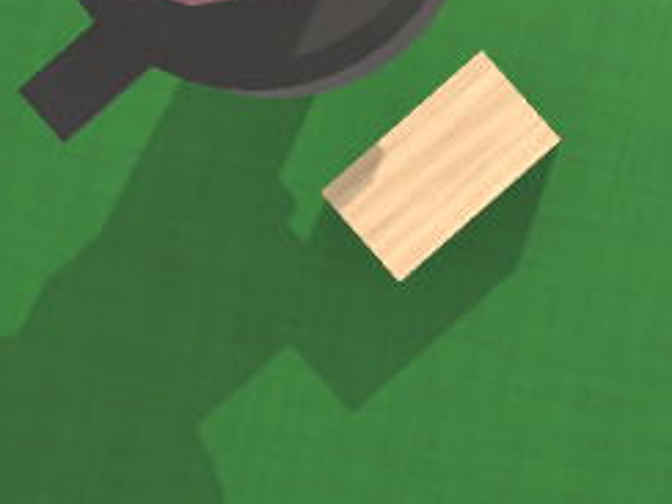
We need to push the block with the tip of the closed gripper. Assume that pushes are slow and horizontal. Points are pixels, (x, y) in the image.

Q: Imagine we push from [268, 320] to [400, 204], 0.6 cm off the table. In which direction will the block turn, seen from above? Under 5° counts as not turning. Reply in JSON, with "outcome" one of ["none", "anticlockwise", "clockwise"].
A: {"outcome": "none"}
